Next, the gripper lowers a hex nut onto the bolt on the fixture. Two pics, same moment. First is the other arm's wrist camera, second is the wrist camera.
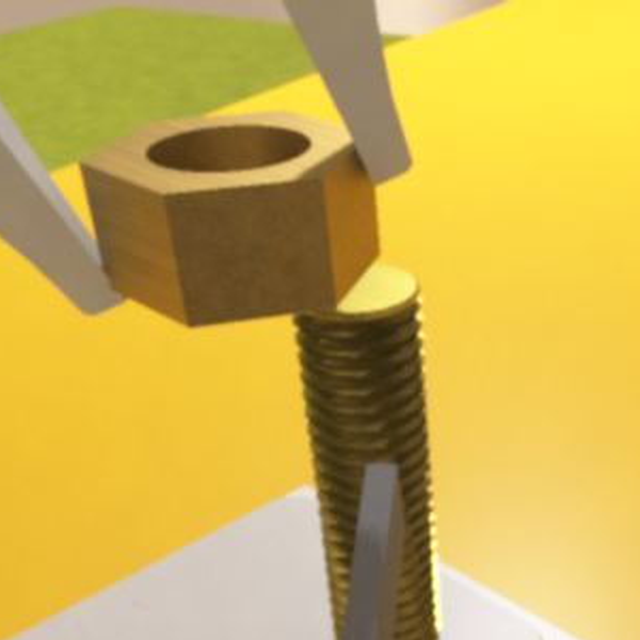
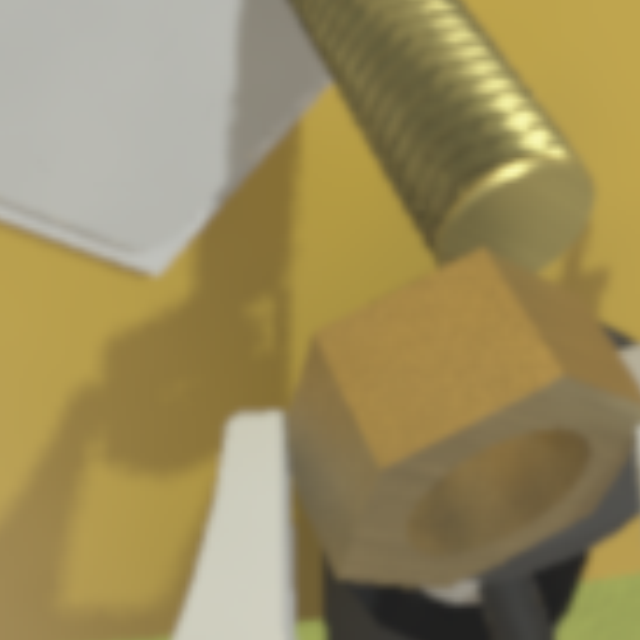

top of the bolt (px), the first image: x=355, y=287
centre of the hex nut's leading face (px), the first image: x=248, y=272
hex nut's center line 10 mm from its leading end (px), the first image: x=237, y=201
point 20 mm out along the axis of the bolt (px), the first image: x=342, y=151
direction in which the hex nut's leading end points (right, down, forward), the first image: [0.00, 0.82, 0.57]
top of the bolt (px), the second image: x=520, y=229
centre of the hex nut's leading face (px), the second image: x=429, y=369
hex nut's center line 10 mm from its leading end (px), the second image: x=469, y=441
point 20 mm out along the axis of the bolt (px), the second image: x=611, y=365
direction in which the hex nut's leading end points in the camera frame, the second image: [-0.49, -0.71, 0.51]
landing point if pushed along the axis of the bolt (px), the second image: x=404, y=324
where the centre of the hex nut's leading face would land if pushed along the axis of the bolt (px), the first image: x=255, y=318
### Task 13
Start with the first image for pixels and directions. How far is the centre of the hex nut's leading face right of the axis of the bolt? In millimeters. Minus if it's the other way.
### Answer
-14.7
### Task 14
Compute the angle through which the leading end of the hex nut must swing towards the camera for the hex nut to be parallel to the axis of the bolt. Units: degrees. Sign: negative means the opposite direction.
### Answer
0
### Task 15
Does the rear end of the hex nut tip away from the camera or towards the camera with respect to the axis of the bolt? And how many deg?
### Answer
0 degrees
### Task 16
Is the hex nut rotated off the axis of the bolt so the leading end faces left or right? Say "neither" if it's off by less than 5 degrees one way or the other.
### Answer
neither
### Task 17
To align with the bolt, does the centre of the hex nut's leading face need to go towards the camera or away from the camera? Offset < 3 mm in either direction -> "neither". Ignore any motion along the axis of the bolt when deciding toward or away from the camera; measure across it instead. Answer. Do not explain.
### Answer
away
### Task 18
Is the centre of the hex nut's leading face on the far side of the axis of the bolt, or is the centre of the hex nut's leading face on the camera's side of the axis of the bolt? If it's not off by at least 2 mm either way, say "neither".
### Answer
camera's side
